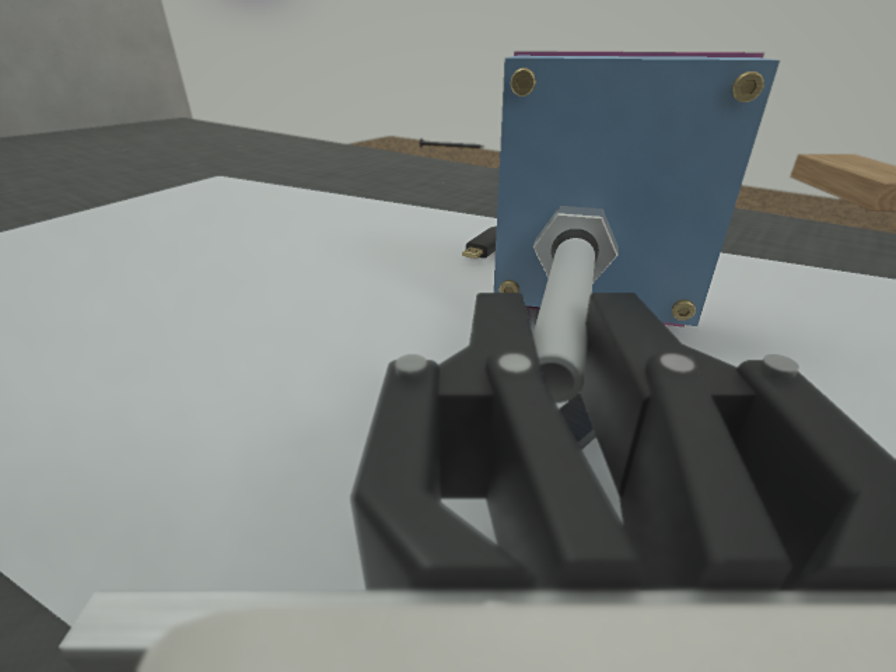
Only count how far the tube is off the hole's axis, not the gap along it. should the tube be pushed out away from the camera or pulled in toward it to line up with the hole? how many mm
pulled in toward the camera, 1 mm
